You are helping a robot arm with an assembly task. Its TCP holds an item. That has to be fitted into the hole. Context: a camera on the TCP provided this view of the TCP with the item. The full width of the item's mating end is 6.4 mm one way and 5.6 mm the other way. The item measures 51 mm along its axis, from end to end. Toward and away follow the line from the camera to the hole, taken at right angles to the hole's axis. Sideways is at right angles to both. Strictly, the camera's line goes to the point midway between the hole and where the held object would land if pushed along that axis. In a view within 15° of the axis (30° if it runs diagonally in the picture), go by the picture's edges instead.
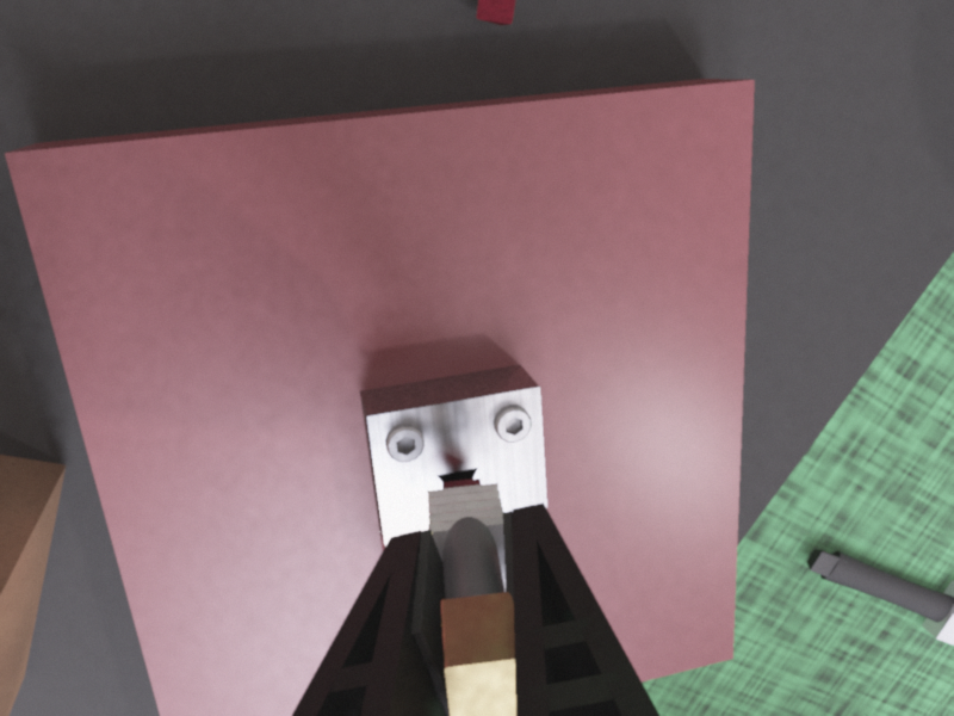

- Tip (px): (461, 489)
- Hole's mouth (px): (458, 482)
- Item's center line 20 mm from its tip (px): (470, 557)
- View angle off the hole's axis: 31°
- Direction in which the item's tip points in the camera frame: [-0.08, -0.35, 0.93]
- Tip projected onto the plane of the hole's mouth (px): (458, 482)
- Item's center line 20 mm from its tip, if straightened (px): (491, 553)
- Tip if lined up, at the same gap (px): (462, 489)
